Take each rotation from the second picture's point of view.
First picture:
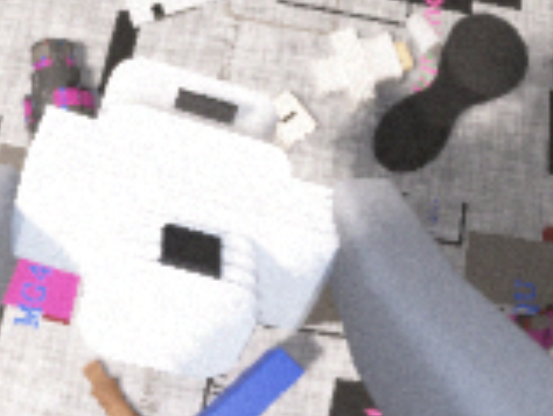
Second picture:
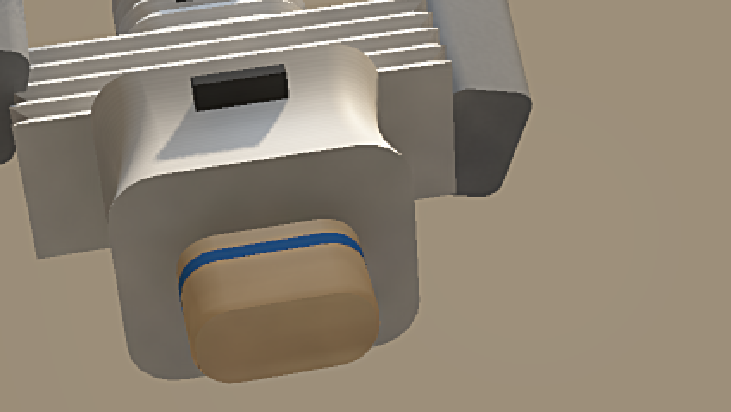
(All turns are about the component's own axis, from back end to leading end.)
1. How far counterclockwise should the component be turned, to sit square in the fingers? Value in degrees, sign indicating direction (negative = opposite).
-16

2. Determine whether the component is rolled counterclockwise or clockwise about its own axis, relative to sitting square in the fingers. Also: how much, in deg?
counterclockwise, 16 deg

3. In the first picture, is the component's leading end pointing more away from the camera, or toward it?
away
